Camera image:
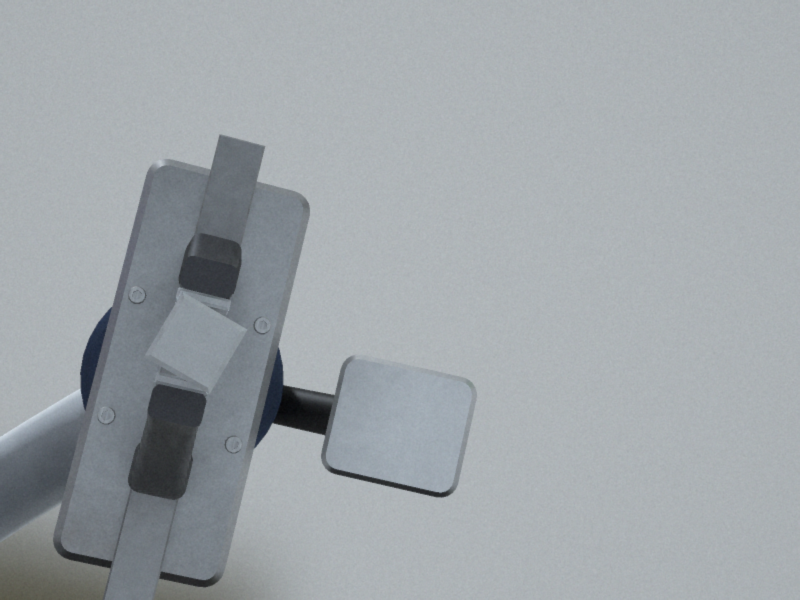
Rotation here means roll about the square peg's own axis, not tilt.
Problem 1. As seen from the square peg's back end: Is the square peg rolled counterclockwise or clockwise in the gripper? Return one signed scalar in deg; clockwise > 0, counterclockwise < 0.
-16.7
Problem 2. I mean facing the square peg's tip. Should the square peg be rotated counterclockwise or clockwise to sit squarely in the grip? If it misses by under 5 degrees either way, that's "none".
counterclockwise
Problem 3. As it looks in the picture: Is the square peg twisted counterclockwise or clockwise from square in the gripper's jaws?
clockwise
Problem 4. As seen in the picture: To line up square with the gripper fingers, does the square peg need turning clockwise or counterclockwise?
counterclockwise
